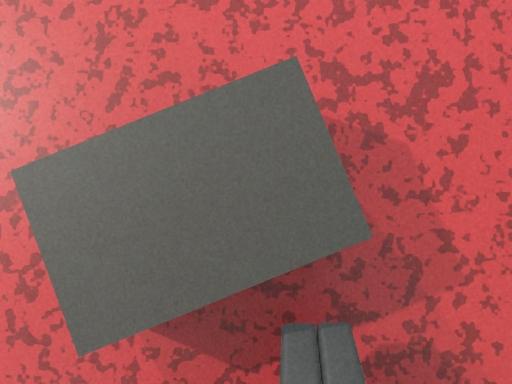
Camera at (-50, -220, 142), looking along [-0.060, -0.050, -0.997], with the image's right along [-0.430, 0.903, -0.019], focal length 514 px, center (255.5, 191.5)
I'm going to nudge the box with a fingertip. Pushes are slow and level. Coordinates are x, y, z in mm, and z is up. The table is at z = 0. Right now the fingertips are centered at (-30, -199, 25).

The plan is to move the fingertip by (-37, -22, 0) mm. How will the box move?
It slides, and turns counterclockwise by about 40° (seen from above).
